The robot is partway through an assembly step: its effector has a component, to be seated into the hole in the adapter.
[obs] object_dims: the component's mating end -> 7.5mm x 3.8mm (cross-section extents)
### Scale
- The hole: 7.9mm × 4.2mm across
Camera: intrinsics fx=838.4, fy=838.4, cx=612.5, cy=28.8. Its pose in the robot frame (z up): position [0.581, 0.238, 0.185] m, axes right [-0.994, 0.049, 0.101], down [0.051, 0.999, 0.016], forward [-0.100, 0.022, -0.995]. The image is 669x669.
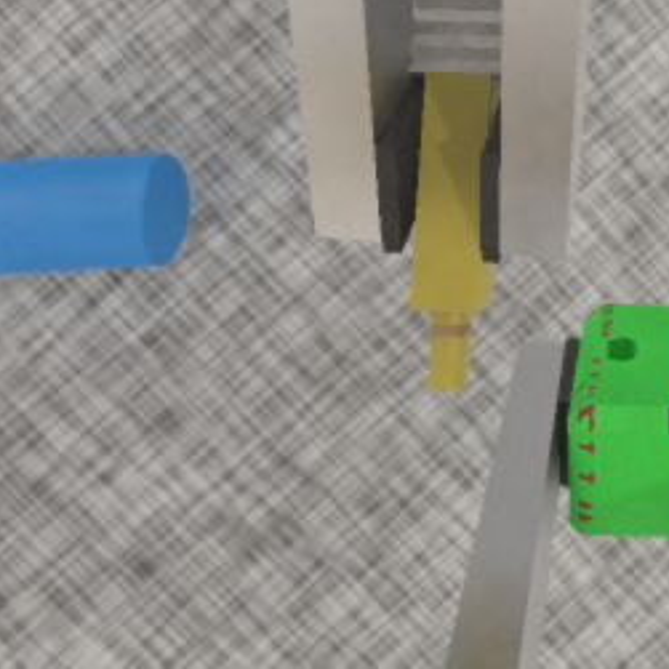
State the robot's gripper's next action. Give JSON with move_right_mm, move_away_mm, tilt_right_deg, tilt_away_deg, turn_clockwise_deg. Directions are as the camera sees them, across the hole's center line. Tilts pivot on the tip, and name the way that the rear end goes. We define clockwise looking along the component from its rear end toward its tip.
{"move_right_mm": 21.5, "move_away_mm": 30.0, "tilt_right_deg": -2, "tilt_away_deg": -17, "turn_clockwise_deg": 4}

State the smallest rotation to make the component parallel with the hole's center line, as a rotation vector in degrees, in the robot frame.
[-17, 1, 3]

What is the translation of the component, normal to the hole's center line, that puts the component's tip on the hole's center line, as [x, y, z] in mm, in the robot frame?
[-22.3, -0.7, -29.5]

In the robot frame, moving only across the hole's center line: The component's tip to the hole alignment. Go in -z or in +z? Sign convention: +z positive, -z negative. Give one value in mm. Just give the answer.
-29.5

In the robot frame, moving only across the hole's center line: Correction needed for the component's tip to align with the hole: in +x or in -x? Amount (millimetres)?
-x, 22.3 mm

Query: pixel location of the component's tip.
(448, 384)

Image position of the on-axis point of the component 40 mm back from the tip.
(469, 26)

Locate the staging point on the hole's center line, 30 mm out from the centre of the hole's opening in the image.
(621, 146)

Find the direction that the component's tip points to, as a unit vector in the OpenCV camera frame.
[-0.02, 0.98, -0.22]

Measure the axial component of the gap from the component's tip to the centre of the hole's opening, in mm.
10.6 mm

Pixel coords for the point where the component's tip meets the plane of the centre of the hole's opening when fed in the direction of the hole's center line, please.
(449, 477)

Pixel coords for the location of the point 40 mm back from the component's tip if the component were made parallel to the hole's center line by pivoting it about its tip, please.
(443, 17)
